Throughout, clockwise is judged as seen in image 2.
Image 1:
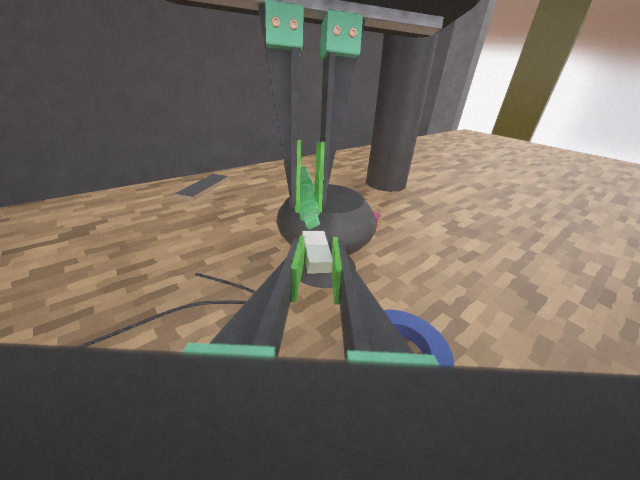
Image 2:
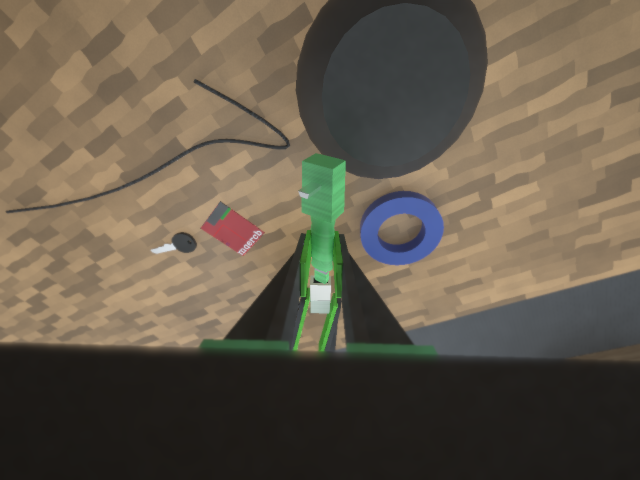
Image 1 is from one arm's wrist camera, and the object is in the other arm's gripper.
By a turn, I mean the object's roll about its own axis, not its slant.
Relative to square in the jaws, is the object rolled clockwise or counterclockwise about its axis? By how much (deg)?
Clockwise, 30.9°
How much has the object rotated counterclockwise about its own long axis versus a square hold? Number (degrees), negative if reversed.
-30.9
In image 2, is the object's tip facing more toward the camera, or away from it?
Away
